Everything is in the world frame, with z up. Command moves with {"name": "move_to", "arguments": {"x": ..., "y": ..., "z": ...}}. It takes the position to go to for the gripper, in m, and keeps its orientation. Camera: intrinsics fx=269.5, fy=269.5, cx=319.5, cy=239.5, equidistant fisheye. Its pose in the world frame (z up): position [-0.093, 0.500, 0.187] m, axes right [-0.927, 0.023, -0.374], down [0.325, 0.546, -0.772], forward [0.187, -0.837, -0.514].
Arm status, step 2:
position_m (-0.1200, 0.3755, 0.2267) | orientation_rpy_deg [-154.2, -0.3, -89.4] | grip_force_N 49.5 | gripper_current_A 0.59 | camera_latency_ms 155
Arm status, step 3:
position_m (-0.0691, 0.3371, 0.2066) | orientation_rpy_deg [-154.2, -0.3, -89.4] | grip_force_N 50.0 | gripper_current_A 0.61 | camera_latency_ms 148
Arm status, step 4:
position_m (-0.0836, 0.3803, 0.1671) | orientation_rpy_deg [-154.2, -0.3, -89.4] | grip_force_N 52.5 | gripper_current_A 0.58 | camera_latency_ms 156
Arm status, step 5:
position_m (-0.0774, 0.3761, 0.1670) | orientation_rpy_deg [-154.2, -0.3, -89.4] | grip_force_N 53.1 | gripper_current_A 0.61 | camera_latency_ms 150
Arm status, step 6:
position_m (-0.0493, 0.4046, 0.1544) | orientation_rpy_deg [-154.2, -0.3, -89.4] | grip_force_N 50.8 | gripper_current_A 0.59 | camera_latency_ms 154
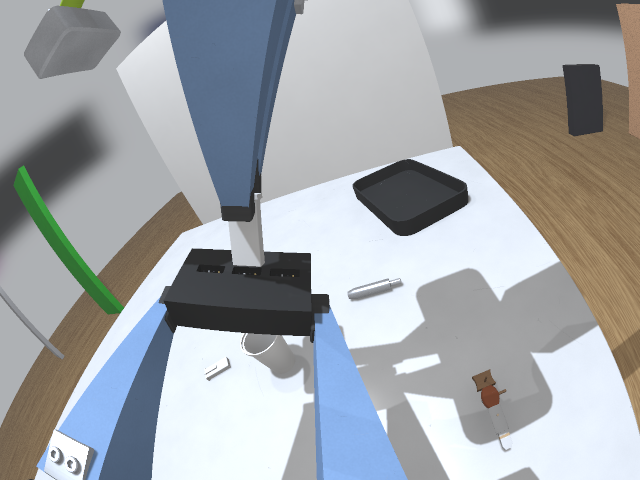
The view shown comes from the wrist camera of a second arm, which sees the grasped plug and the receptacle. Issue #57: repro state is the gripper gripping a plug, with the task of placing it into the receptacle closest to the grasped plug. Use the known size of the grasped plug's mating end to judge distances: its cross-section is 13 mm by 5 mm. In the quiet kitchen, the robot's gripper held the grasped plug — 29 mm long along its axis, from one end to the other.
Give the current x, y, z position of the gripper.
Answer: (-0.0493, 0.4046, 0.1544)
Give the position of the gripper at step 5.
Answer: (-0.0774, 0.3761, 0.1670)
